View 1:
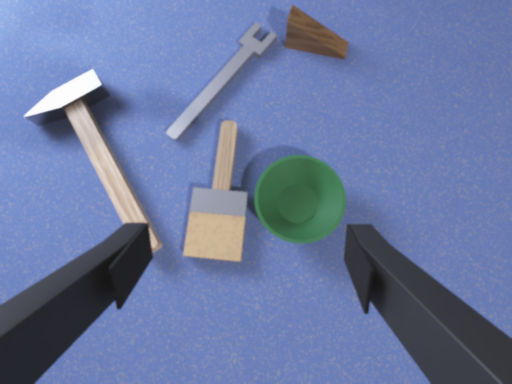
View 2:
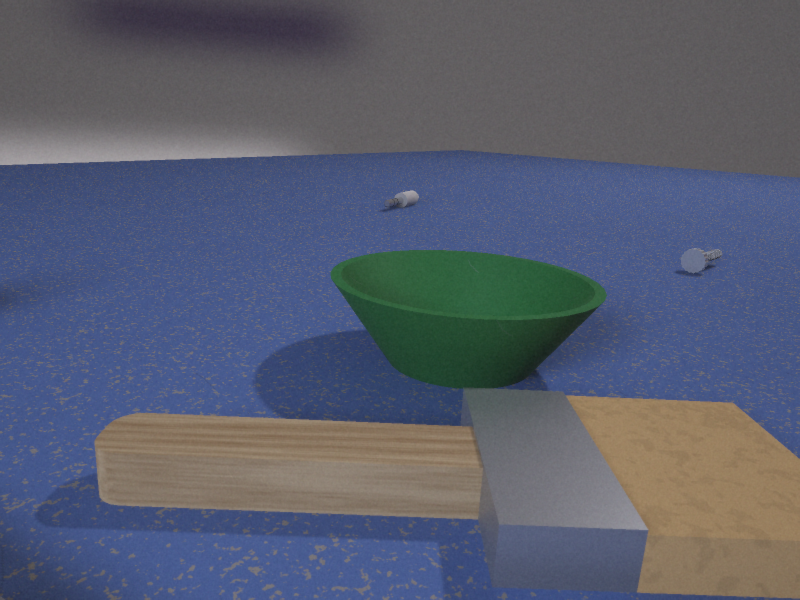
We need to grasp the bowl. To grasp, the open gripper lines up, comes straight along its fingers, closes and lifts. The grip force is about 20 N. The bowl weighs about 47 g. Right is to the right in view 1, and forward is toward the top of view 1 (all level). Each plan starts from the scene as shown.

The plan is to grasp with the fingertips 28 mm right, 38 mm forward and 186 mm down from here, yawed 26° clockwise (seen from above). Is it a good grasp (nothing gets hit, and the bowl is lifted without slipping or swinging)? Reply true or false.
false

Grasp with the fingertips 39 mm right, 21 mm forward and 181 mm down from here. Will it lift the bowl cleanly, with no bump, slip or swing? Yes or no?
No

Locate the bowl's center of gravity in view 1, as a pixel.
(298, 201)

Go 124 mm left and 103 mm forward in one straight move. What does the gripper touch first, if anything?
Nothing

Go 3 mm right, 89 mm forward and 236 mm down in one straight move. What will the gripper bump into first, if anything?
The paintbrush

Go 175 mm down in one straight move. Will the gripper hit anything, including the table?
No

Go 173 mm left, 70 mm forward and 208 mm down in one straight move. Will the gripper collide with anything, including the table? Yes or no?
Yes

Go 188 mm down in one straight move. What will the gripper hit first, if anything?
Nothing
